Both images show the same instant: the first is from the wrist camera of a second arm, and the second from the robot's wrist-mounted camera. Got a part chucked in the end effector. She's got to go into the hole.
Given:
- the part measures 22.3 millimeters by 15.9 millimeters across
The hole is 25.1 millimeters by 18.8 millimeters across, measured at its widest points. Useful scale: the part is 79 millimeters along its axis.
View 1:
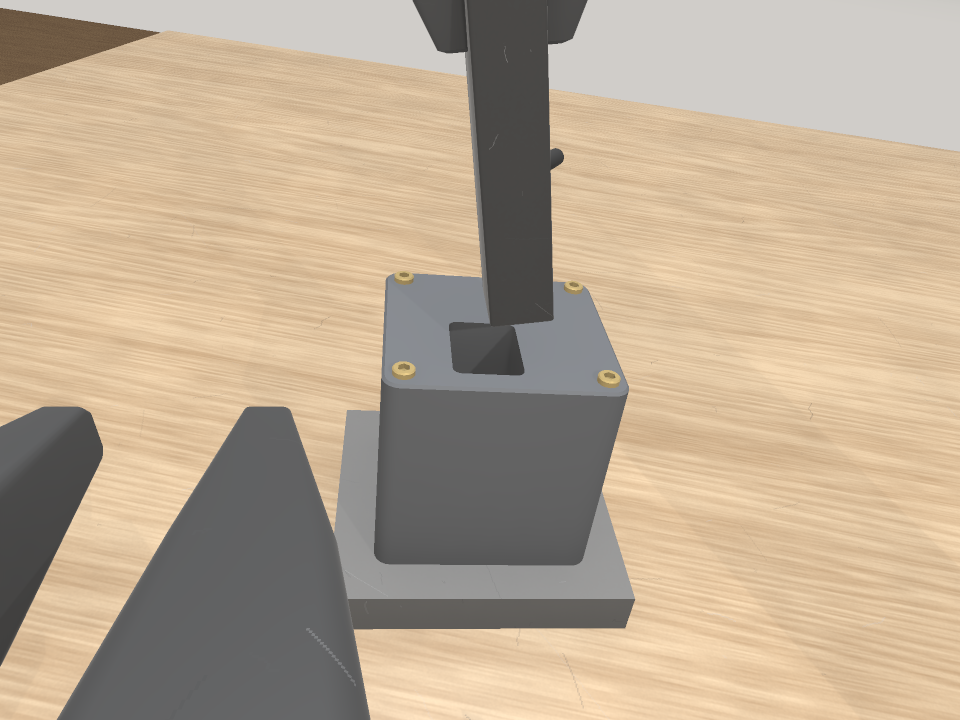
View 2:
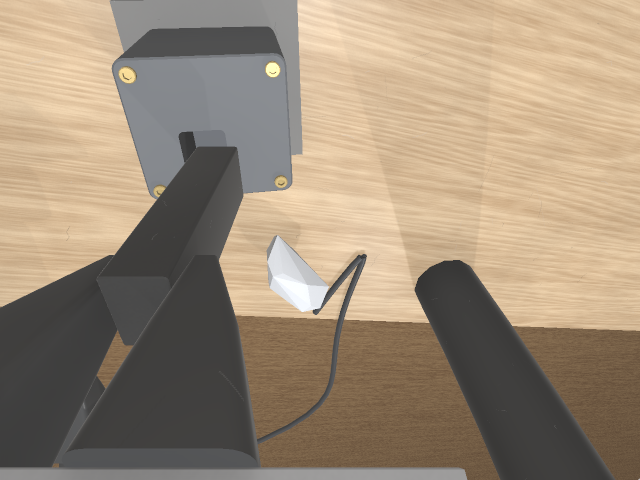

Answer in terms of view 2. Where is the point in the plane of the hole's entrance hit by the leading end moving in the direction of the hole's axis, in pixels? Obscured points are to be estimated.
[222, 157]

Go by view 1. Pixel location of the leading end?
[516, 304]

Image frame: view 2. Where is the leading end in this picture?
[221, 172]

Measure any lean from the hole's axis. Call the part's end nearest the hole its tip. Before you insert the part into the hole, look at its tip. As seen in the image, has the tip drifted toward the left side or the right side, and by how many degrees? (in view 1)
The right side, 10.4 degrees

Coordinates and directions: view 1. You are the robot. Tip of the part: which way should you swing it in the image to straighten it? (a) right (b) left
b

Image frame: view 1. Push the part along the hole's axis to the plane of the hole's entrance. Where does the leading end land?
[509, 348]

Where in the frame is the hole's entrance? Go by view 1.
[485, 347]

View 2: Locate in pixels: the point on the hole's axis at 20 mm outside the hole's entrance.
[202, 181]

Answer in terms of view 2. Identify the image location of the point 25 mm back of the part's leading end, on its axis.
[204, 202]

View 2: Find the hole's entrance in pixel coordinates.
[206, 158]

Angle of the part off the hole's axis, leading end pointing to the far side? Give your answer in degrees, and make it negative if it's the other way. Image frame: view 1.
-1.1

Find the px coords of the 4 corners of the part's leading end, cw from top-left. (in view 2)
[196, 146], [237, 146], [244, 197], [206, 197]

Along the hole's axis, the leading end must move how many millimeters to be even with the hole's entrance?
13.9 mm

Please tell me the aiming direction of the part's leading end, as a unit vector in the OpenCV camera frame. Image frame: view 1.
[0.07, 0.85, 0.53]

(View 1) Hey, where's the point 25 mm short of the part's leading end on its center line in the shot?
[512, 212]

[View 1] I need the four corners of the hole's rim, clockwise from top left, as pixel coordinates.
[448, 321], [514, 324], [525, 375], [453, 372]

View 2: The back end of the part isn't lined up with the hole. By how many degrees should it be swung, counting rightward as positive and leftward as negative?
+10.5°

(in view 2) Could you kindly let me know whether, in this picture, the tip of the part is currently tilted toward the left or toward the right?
The tip is tilted toward the right.
